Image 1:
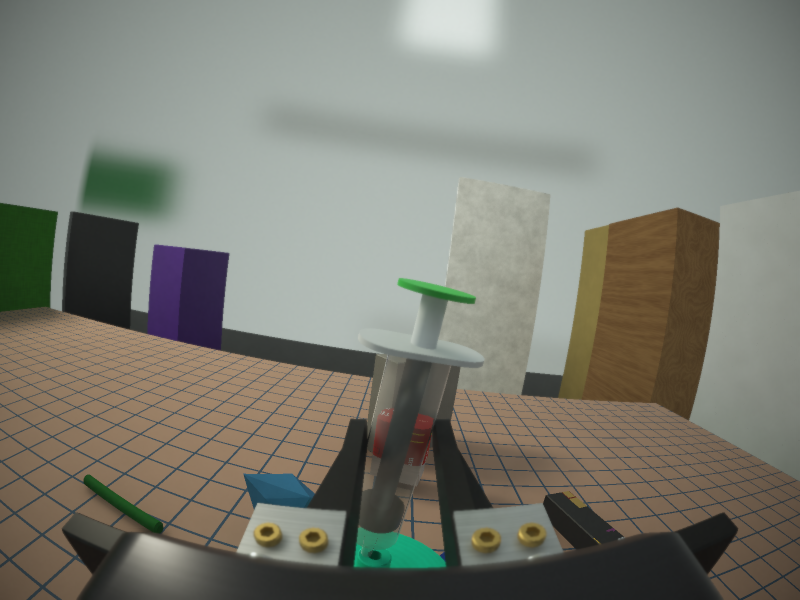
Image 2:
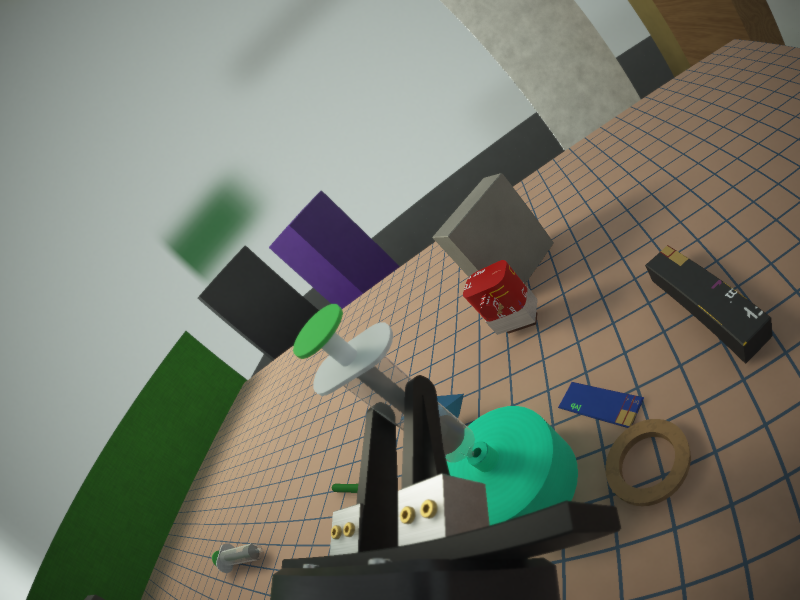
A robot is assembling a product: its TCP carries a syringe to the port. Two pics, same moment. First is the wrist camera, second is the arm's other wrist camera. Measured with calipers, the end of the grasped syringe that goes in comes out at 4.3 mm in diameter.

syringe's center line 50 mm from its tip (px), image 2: (399, 399)
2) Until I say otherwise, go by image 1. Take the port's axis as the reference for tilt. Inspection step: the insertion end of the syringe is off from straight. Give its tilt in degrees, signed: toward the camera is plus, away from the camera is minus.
-4°
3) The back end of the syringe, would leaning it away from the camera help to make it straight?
Yes
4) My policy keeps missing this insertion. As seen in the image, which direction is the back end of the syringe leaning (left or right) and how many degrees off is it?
Right, 5 degrees
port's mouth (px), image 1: (374, 555)
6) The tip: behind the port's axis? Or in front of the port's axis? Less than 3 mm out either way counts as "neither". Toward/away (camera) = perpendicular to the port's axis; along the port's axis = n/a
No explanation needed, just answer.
neither
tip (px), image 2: (470, 454)
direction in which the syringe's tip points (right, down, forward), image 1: [-0.23, 0.97, 0.13]
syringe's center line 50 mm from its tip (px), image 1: (400, 432)
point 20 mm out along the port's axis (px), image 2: (448, 432)
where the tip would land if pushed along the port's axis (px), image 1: (366, 554)
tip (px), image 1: (366, 553)
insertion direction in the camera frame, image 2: [0.68, 0.64, 0.36]
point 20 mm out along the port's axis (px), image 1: (381, 510)
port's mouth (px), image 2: (476, 452)
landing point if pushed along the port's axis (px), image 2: (471, 454)
